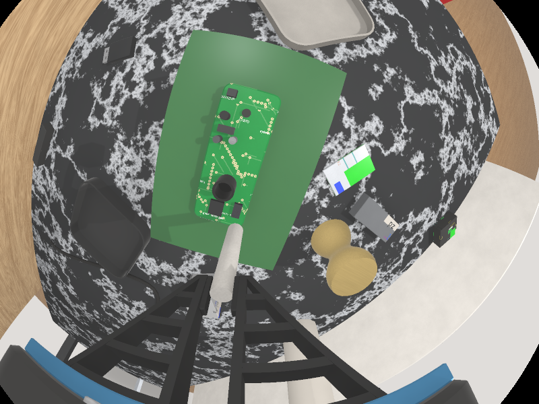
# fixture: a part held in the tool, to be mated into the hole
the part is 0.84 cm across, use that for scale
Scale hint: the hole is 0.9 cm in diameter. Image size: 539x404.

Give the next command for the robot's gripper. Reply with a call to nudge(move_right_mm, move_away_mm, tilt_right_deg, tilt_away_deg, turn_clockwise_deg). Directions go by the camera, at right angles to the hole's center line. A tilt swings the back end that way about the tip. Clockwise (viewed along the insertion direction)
nudge(-12.2, -18.5, 1, -1, 0)

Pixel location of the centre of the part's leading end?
x=235, y=230

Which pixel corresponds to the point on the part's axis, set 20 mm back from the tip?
x=230, y=251

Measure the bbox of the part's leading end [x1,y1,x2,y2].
[227, 223, 243, 236]

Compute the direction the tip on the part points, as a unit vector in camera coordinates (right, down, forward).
[0.02, -0.39, 0.92]

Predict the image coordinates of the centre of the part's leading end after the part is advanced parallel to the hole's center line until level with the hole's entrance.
x=235, y=227

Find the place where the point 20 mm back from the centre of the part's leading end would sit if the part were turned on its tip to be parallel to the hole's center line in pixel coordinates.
x=231, y=251

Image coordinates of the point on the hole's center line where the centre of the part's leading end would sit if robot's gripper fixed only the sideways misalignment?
x=222, y=192
